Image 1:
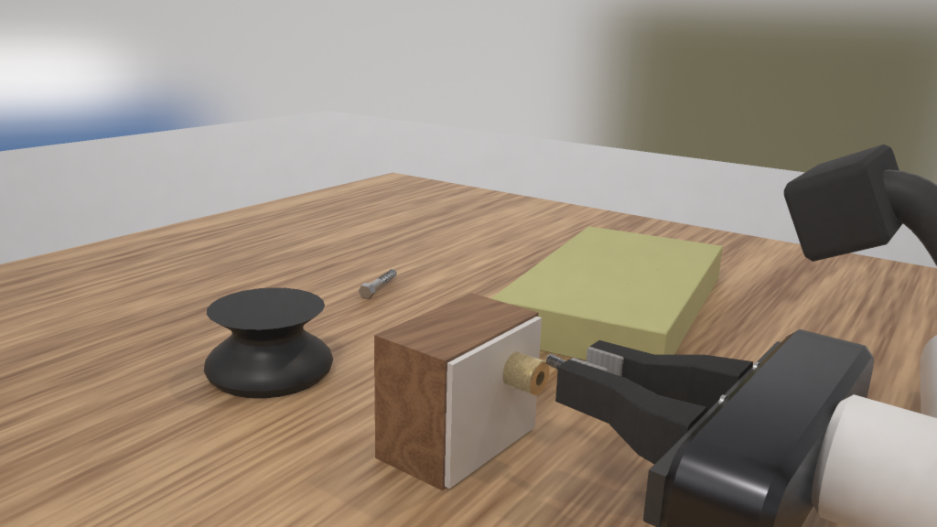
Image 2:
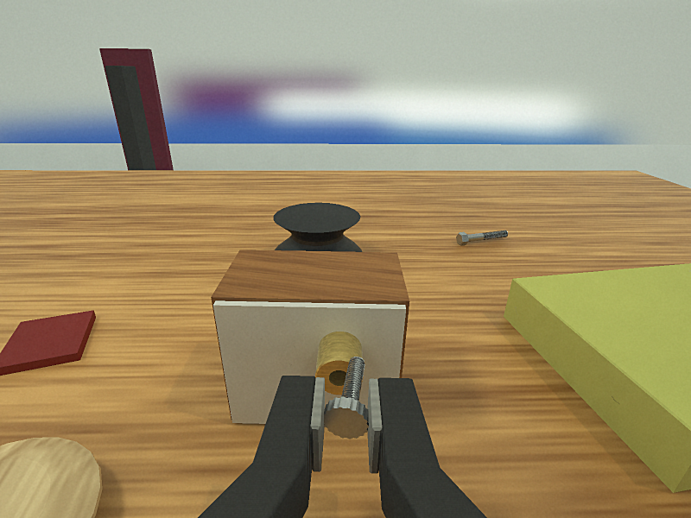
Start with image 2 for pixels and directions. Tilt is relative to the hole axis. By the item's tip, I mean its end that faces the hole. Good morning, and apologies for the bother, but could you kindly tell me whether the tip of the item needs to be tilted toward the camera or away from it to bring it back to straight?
Away
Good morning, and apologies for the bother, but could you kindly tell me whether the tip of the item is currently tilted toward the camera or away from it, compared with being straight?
Toward
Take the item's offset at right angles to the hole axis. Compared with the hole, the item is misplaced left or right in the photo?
Right
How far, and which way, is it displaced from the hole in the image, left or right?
5.6 mm right
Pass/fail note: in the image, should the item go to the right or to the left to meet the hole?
To the left
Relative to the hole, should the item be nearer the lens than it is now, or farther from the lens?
Farther
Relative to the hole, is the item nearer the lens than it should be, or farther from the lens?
Nearer
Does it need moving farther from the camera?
Yes.
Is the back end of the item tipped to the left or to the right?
left
